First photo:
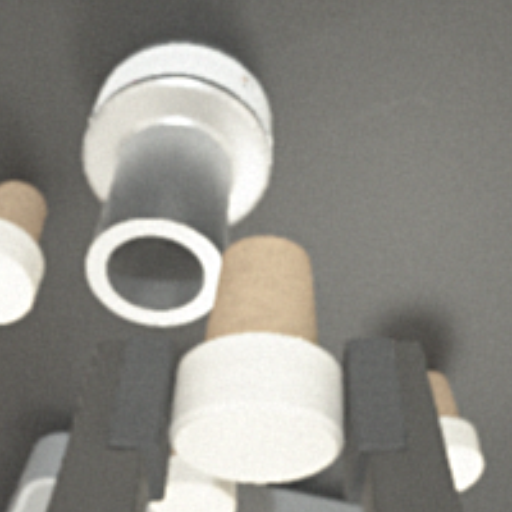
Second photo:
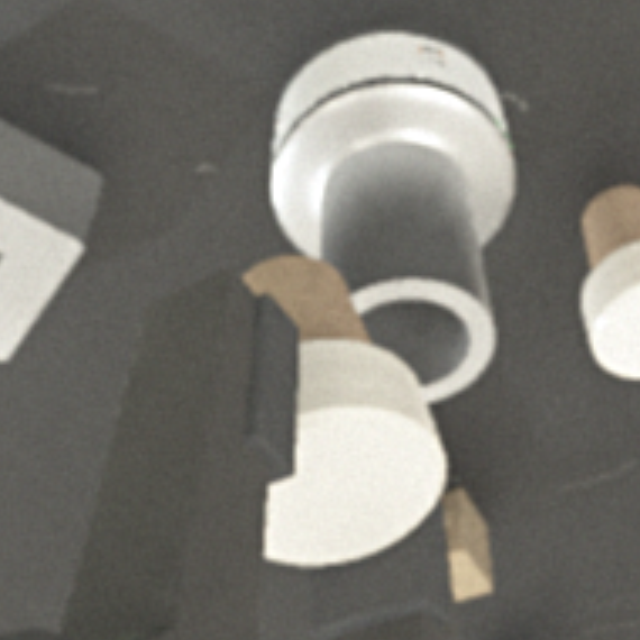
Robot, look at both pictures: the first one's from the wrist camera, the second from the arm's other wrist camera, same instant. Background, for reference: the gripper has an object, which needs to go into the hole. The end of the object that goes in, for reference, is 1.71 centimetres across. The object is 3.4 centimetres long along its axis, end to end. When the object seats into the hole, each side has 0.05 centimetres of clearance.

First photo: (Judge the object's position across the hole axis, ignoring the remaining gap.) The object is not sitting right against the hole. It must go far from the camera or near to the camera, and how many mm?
Far from the camera, by 8 mm.

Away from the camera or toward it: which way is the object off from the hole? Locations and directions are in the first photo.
toward

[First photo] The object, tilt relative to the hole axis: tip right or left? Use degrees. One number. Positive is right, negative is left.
0

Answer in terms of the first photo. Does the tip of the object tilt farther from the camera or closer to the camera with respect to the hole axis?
closer

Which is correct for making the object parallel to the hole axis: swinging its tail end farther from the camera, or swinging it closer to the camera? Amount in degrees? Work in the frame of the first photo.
closer, 10 degrees
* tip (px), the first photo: (265, 266)
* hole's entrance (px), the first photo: (155, 274)
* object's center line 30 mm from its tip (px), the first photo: (257, 423)
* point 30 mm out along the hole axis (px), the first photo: (131, 400)
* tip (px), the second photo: (289, 302)
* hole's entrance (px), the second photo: (405, 346)
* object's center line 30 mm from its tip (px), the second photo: (325, 469)
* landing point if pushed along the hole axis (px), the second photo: (291, 276)
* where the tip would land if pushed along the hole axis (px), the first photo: (265, 247)
